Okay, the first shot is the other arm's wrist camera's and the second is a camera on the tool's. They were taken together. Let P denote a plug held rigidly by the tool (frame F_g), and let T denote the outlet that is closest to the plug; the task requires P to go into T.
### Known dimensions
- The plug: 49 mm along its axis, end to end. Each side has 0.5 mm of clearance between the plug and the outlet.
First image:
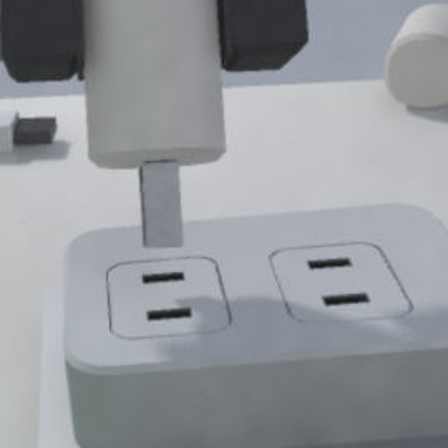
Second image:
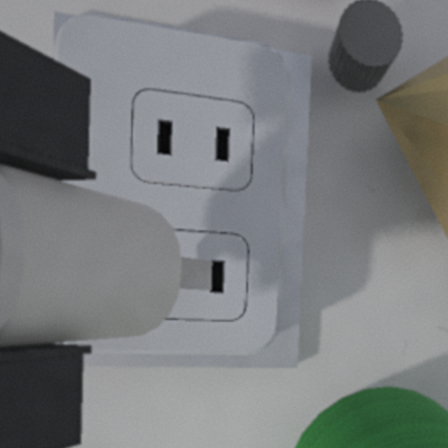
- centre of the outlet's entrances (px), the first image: (166, 295)
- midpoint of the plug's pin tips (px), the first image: (162, 247)
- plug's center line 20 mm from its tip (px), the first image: (156, 138)
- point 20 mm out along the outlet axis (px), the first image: (159, 198)
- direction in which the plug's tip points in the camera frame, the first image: [0.05, 0.99, -0.11]
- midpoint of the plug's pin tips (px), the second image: (183, 275)
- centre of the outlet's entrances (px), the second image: (189, 275)
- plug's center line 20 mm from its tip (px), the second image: (112, 268)
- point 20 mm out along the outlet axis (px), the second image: (176, 275)
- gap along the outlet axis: 10 mm
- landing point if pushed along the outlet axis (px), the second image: (189, 275)
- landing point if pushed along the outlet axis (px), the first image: (166, 295)
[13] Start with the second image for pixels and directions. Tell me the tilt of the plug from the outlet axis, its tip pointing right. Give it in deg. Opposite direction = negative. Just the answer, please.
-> 28.9
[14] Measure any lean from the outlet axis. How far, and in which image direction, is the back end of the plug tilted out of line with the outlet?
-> 28.9° to the left
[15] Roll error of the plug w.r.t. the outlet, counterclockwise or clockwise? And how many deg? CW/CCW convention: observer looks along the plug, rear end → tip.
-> 1.5 degrees counterclockwise
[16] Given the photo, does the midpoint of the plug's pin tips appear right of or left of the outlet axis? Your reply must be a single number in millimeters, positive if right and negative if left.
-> 0
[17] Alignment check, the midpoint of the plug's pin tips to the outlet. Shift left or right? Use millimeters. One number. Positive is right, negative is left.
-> 0
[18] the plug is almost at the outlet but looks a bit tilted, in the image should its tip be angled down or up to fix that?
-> its tip should be angled up.
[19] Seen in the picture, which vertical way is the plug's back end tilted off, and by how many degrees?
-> Up, 3.7°
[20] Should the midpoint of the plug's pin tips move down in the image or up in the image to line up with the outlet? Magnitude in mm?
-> 0 mm
